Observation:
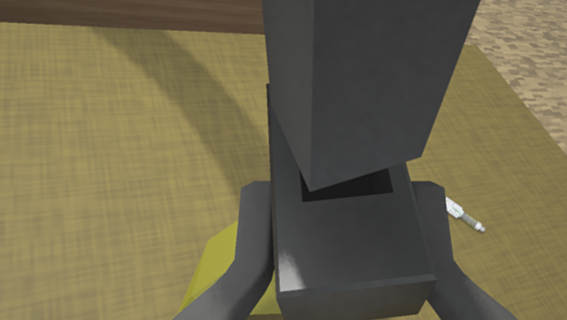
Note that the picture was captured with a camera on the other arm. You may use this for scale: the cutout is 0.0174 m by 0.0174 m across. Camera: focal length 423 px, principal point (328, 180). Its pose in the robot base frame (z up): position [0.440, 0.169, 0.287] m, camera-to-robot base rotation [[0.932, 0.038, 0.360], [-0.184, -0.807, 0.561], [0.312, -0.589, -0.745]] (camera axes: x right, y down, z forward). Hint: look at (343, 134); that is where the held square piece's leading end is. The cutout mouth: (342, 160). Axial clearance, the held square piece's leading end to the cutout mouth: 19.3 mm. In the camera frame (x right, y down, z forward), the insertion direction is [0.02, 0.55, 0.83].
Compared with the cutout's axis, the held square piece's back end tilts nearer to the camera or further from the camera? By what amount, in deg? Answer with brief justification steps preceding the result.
Leading end at (343, 134)
20 mm back along its center line: (356, 16)
If it were straight, that would be at (345, 17)
The difference has a component of 1.4 px further from the camera
At about 5.62 px/mm, that's 1.4 / 5.62 = 0.2 mm
Its back end leans asin(0.2 / 20) = 1° that way, so its leading end points nearer to the camera
Answer: 1° further
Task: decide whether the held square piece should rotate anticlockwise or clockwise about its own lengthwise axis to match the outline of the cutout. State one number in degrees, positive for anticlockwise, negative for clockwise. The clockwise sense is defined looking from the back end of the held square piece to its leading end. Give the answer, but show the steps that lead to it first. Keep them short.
Across its leading end, its midline runs from (295, 147) to (387, 121)
Matched to the cutout, that would run from (292, 136) to (392, 131)
So it's rolled about 15° anticlockwise
Answer: -15
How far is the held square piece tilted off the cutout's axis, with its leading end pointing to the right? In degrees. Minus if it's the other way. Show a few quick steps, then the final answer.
Leading end at (343, 134)
20 mm back along its center line: (356, 16)
If it were straight, that would be at (345, 17)
The difference has a component of 11.7 px to the right
At about 9.07 px/mm, that's 11.7 / 9.07 = 1.3 mm
Its back end leans asin(1.3 / 20) = 4° that way, so its leading end points to the left
Answer: -4
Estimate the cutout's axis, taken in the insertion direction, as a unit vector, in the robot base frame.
[0.34, 0.02, -0.94]
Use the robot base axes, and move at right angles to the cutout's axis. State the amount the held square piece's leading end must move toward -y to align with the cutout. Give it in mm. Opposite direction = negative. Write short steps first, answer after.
Move to the right ≈ -0.1 mm, along [0.92, -0.22, 0.32]
Move further from the camera ≈ 9.2 mm, along [0.20, 0.98, 0.09]
y: -0.1 × -0.22 + 9.2 × 0.98 = 9.0 mm
Answer: -9.0
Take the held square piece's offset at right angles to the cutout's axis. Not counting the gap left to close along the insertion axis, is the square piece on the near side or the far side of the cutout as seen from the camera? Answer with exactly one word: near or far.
near
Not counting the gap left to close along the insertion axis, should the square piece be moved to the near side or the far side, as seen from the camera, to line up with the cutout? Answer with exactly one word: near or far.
far
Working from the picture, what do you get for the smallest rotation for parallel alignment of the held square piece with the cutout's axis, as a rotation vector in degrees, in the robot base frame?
[0, -4, 0]
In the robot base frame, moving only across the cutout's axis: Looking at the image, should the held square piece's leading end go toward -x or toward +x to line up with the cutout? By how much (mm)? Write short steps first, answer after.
Move to the right ≈ -0.1 mm, along [0.92, -0.22, 0.32]
Move further from the camera ≈ 9.2 mm, along [0.20, 0.98, 0.09]
x: -0.1 × 0.92 + 9.2 × 0.2 = 1.7 mm
Answer: 1.7 mm +x
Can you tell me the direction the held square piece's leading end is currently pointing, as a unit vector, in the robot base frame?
[0.27, 0.02, -0.96]
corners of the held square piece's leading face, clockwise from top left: (279, 111), (367, 88), (410, 158), (313, 187)
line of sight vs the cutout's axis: 36°
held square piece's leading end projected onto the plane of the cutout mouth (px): (341, 200)
